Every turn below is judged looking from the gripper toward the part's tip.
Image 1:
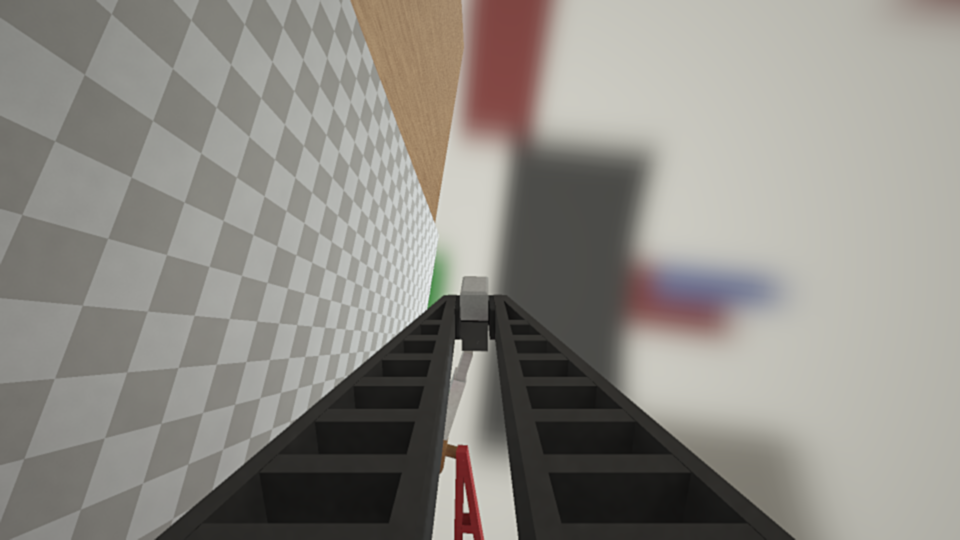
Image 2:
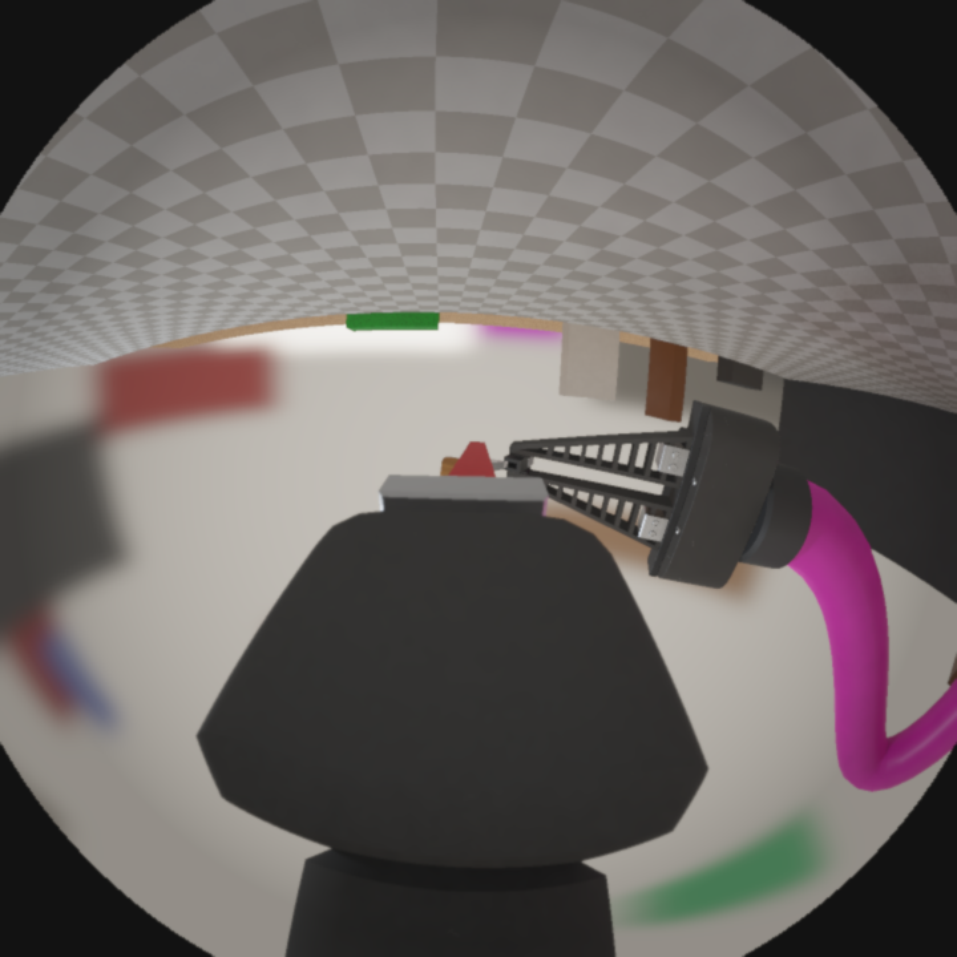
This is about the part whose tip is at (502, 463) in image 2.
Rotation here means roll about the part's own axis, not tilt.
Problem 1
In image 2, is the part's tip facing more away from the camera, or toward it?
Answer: away
